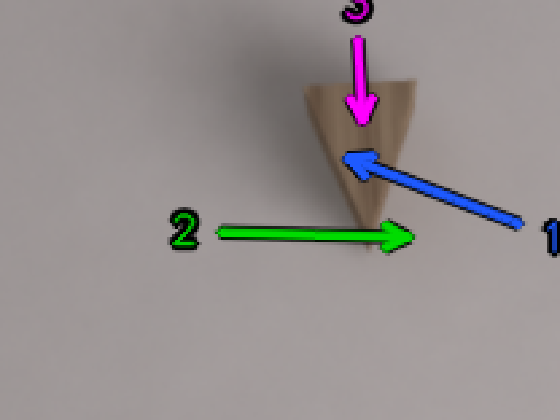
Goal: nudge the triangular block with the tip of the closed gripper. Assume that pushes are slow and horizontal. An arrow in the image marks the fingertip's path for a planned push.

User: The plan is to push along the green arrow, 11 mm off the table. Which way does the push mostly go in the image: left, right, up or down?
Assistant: right

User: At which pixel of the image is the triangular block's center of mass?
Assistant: [363, 146]

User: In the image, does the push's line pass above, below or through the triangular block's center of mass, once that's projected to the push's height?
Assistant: Below it

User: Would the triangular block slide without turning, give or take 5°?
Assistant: No.
